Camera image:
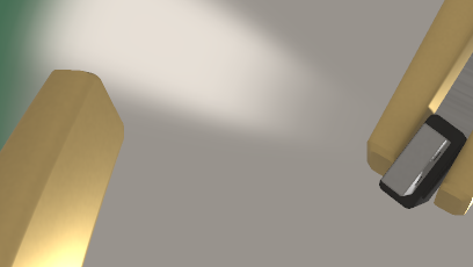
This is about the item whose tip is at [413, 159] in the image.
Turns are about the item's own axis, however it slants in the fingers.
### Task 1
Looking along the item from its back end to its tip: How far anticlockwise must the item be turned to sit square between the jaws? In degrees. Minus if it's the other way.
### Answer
-8
